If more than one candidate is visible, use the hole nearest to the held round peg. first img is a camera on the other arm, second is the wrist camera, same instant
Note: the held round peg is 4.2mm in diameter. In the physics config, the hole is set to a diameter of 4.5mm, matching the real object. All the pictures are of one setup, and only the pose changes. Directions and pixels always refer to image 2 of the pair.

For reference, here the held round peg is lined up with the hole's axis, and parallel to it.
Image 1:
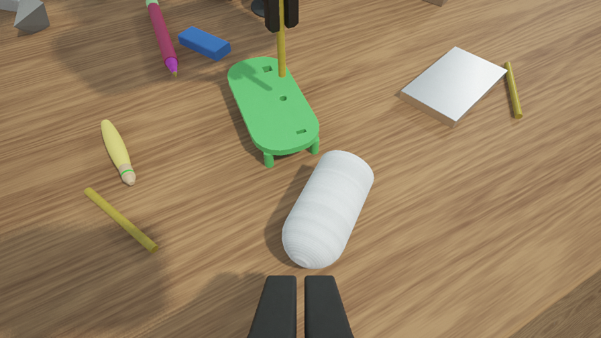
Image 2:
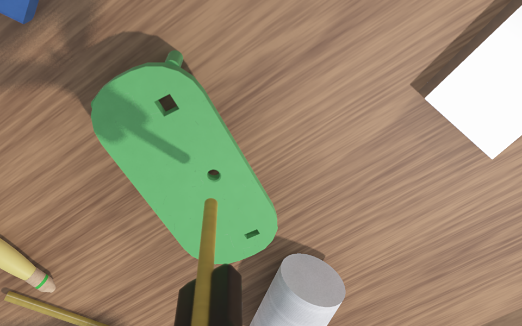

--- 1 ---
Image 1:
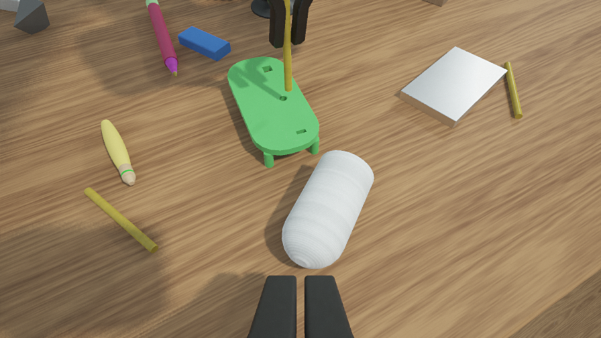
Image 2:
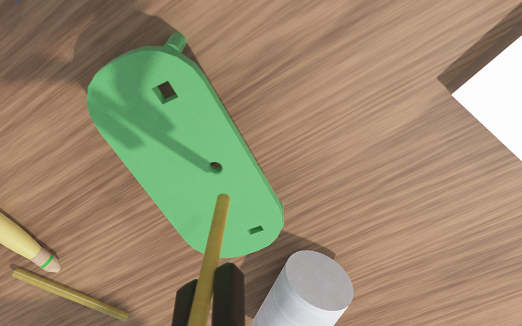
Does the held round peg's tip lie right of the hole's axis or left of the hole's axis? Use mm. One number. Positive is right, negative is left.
4.6
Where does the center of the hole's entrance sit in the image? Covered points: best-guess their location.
(214, 168)
